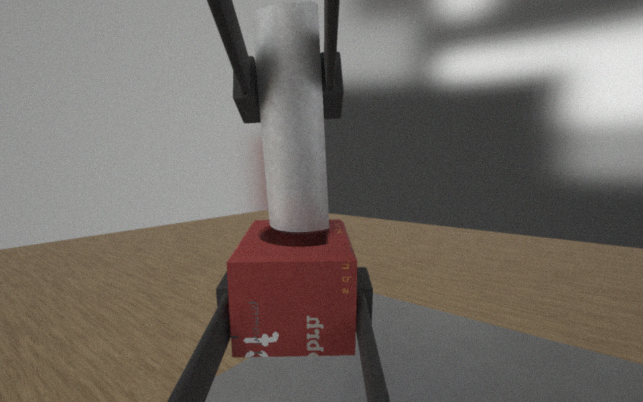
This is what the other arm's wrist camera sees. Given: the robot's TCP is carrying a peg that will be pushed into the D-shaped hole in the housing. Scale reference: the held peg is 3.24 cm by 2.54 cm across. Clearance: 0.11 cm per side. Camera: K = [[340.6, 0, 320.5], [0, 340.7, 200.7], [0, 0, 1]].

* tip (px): [307, 223]
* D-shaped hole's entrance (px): [302, 232]
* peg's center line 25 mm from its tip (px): [303, 166]
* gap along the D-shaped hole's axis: 0.10 cm
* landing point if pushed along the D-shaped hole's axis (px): [307, 225]
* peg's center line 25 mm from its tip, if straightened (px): [306, 166]
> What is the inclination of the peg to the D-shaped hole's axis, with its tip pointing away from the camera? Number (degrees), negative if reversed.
+1
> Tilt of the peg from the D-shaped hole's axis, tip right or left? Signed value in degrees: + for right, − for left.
+3
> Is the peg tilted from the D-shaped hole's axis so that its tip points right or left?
right
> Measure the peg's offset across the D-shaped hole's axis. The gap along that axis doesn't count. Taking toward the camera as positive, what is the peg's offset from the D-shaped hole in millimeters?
-10.7 mm
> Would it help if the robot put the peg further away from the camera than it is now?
No
